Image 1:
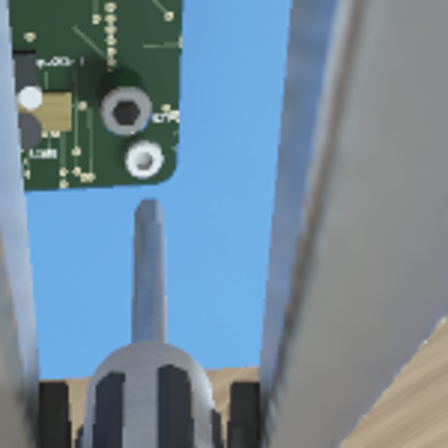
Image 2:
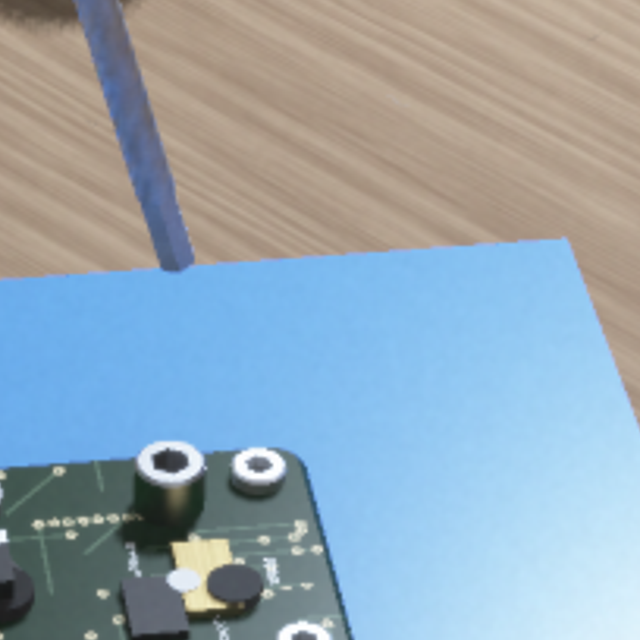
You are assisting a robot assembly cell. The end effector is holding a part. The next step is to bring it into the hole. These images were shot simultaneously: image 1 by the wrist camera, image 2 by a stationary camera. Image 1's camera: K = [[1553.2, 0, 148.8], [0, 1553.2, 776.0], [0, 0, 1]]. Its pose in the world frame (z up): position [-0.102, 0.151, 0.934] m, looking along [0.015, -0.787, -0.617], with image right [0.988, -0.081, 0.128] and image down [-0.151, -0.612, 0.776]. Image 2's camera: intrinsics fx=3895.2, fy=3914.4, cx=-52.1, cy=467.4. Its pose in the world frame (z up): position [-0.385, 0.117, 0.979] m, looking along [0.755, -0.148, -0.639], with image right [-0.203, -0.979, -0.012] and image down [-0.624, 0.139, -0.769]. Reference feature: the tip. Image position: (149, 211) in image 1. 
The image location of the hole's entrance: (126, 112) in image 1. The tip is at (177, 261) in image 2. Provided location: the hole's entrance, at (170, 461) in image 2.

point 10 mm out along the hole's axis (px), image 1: (134, 149)
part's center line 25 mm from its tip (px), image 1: (149, 275)
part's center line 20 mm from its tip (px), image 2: (132, 117)
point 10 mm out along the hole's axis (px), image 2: (172, 384)
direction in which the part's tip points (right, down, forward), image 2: [0.25, 0.64, 0.73]
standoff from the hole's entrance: 25 mm
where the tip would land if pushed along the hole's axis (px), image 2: (171, 460)
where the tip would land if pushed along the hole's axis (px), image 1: (126, 113)
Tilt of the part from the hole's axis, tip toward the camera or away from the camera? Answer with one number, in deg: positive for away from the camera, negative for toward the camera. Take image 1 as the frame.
+16
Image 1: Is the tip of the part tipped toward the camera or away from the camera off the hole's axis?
away
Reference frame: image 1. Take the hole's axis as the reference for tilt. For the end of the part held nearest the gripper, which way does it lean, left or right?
left
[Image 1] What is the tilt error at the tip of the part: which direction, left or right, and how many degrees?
Right, 4°
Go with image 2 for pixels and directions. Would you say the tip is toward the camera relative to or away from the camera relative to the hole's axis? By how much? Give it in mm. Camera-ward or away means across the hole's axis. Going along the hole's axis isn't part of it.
0 mm
